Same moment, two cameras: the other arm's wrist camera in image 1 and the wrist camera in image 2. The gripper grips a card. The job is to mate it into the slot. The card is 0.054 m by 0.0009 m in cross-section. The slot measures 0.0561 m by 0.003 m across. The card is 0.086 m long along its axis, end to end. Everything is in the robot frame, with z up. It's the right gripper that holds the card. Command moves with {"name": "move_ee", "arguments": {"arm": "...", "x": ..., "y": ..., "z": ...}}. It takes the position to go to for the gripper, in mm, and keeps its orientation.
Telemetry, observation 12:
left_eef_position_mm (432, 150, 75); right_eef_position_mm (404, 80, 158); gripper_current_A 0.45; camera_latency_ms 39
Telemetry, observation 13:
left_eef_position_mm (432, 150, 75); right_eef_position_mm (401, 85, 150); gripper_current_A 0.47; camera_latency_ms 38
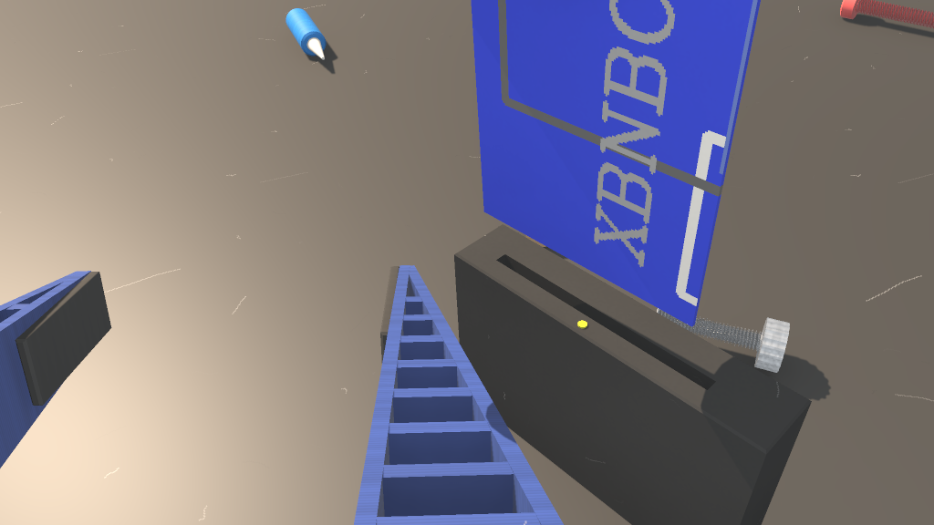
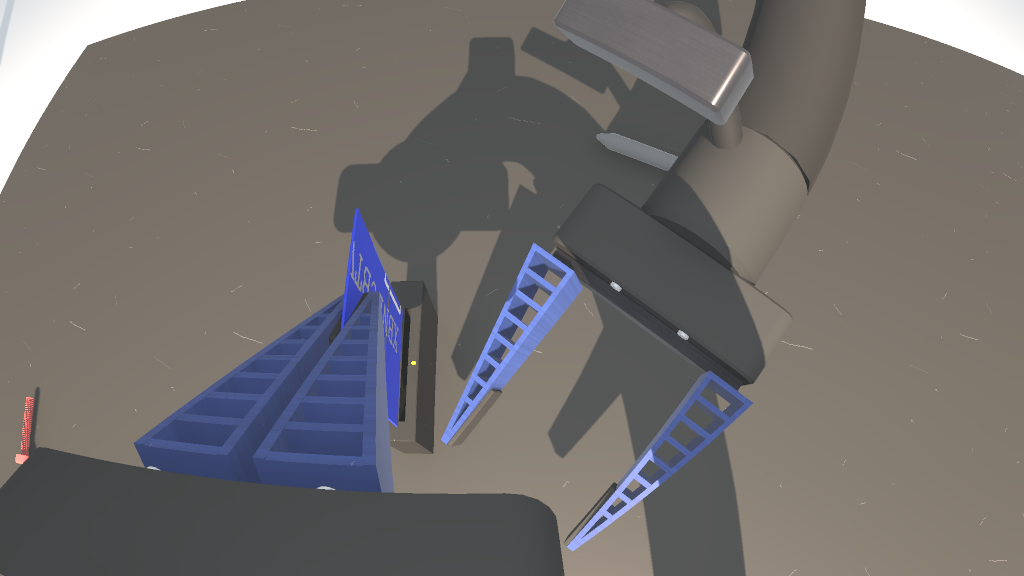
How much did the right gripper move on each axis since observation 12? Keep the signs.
(-3, 5, -8)
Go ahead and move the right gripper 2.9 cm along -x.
{"name": "move_ee", "arguments": {"arm": "right", "x": 372, "y": 85, "z": 150}}
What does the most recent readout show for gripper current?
0.47 A
